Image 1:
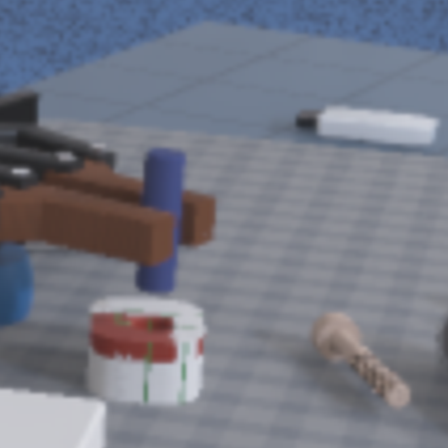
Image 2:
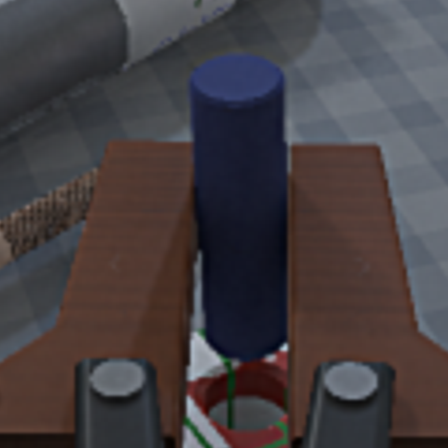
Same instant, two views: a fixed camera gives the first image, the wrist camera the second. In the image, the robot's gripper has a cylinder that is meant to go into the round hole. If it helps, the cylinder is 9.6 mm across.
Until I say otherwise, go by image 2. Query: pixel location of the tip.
x=247, y=335

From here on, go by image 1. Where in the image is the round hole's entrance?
x=152, y=323

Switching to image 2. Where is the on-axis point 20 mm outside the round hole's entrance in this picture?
x=247, y=255

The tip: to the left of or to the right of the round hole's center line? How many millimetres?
0 mm

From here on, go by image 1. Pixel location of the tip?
x=154, y=288

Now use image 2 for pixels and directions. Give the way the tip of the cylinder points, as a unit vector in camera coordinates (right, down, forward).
[0.02, 0.83, 0.56]

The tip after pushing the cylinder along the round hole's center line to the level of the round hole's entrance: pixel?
x=247, y=394

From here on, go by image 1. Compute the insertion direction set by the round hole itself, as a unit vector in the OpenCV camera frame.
[-0.02, 0.93, 0.36]

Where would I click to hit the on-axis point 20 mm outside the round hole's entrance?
x=158, y=245

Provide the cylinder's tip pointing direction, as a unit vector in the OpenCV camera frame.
[-0.03, 0.95, 0.32]

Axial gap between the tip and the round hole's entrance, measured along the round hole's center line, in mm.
9 mm

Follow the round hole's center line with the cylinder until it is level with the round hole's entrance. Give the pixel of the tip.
x=152, y=323

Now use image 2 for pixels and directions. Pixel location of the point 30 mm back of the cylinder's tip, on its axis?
x=237, y=109

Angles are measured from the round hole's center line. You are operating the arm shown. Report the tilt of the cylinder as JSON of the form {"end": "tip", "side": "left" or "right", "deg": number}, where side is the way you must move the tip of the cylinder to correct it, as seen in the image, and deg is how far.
{"end": "tip", "side": "left", "deg": 2}

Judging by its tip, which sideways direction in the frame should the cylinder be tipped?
Left

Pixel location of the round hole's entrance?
x=246, y=394

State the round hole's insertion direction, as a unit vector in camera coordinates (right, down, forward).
[-0.02, 0.84, 0.54]

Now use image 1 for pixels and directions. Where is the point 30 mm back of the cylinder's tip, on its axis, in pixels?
x=164, y=168

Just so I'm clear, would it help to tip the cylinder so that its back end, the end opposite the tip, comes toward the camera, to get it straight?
Yes

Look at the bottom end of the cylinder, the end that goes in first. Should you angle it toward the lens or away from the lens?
away
